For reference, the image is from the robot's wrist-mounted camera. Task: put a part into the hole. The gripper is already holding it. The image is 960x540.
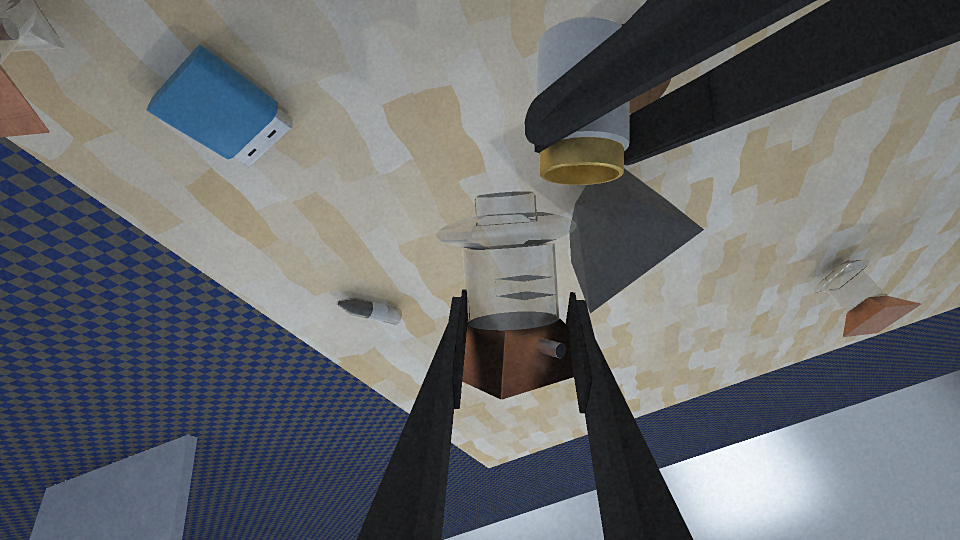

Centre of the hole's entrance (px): (581, 175)
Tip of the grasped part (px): (504, 194)
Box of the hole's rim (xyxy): [544, 165, 619, 184]
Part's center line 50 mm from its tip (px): (515, 346)
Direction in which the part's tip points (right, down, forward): [-0.07, -1.00, -0.07]
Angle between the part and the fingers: 57.9°
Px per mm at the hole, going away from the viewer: 0.9
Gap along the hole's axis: 3 mm
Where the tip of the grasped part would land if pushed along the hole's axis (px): (504, 183)
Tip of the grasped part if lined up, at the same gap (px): (580, 187)

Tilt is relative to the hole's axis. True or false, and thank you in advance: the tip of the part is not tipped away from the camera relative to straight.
True

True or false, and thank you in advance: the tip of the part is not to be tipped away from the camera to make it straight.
False

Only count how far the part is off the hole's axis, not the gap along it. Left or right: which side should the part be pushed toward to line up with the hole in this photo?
right

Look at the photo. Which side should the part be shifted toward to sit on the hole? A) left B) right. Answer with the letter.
B

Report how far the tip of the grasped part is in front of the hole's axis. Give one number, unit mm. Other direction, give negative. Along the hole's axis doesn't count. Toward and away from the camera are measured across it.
-10

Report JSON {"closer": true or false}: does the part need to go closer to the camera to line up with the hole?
{"closer": true}
